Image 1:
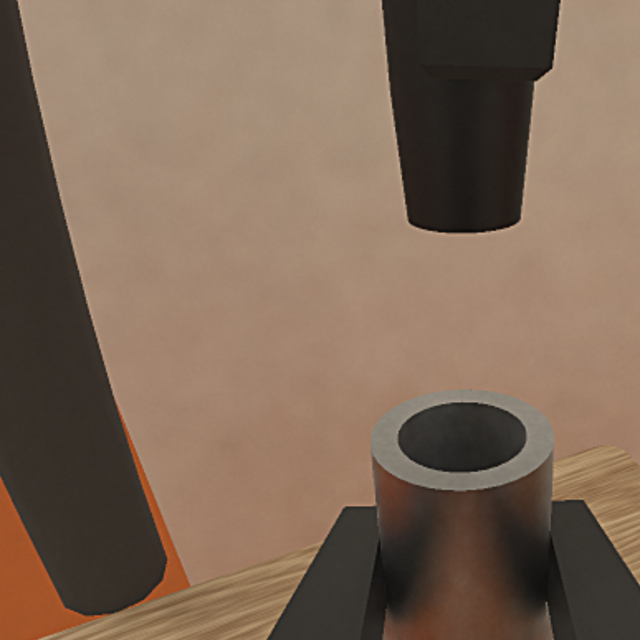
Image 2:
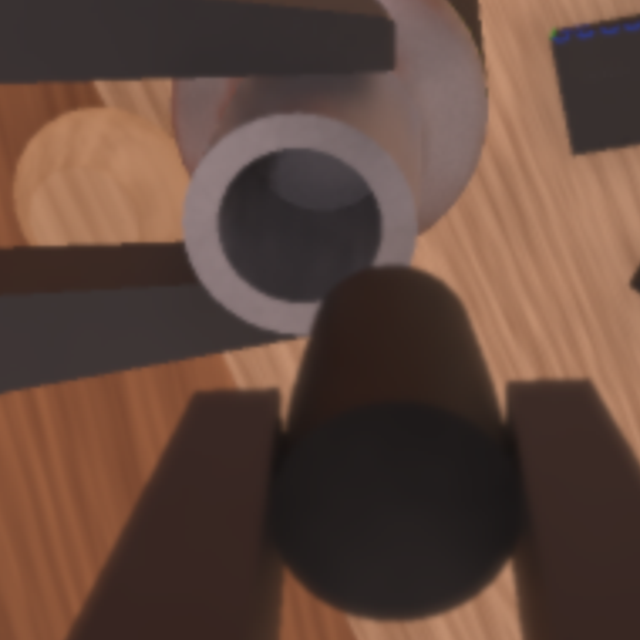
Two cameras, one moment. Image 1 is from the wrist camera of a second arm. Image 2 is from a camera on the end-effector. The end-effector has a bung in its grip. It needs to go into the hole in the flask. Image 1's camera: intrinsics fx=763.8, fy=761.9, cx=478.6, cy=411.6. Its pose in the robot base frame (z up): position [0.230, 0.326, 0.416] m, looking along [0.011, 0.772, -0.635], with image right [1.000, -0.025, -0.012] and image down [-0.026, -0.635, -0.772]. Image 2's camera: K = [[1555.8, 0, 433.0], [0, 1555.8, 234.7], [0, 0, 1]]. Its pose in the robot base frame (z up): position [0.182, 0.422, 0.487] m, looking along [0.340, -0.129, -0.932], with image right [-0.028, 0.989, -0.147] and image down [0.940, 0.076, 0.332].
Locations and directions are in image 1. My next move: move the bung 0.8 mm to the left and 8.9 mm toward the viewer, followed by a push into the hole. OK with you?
Not yet. Tilt the bung's back end 2° toward the viewer, pivoting on its tip. Then make that move, and push it straight in.
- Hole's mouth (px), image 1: (462, 434)
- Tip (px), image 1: (464, 217)
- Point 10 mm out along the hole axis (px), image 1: (460, 356)
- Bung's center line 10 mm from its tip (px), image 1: (462, 120)
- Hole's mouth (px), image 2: (299, 227)
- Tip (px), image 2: (391, 339)
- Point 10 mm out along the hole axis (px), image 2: (289, 267)
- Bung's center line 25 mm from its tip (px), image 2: (396, 508)
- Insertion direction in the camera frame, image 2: [0.01, -0.34, 0.94]
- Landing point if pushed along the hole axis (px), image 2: (399, 237)
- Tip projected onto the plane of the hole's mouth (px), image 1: (468, 395)
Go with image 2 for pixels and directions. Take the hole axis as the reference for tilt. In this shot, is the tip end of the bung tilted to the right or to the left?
It's tilted to the left.
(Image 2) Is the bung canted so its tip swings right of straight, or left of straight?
Left
